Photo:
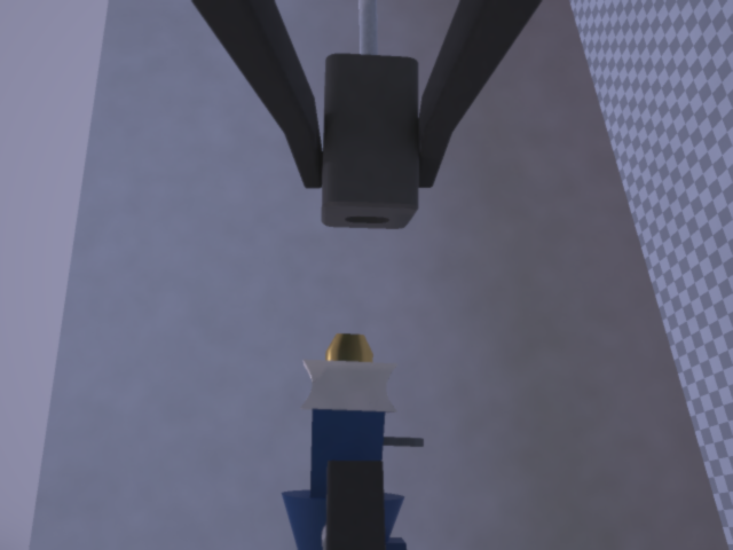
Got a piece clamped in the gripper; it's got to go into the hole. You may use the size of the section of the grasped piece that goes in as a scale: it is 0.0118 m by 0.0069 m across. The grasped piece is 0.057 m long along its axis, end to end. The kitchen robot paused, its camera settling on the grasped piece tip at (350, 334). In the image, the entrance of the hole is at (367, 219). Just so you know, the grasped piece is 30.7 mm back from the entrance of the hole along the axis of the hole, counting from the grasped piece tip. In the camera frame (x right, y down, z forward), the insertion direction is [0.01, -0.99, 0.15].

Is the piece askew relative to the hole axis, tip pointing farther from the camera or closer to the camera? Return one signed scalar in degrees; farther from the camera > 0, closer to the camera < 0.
5

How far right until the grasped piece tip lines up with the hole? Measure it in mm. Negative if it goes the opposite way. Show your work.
Tip at (350, 334), hole at (367, 219)
Gap along the axis ≈ 30.7 mm
Pushed straight in, it lands at (352, 215)
Its miss has a component of 15.2 px left
Scale that way ≈ 3.84 px/mm
Offset = 15.2 / 3.84 = 4.0 mm
=> 4.0

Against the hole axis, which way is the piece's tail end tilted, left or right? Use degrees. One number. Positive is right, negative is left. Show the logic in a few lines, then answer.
Tip at (350, 334)
20 mm back along its center line: (346, 417)
If it were straight, that would be at (348, 417)
The difference has a component of 2.2 px left
At about 4.13 px/mm, that's 2.2 / 4.13 = 0.5 mm
Its tail end leans asin(0.5 / 20) = 1° that way, so its tip points right
=> -1

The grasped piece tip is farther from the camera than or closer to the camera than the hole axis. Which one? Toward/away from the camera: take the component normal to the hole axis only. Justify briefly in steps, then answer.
Tip at (350, 334), hole at (367, 219)
Gap along the axis ≈ 30.7 mm
Pushed straight in, it lands at (352, 215)
Its miss has a component of 4.7 px closer to the camera
Scale that way ≈ 0.95 px/mm
Offset = 4.7 / 0.95 = 4.9 mm
=> Closer

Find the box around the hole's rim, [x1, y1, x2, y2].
[344, 216, 389, 223]

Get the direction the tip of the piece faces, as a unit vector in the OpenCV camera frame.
[0.04, -0.97, 0.24]

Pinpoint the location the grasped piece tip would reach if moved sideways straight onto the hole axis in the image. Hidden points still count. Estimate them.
(365, 336)
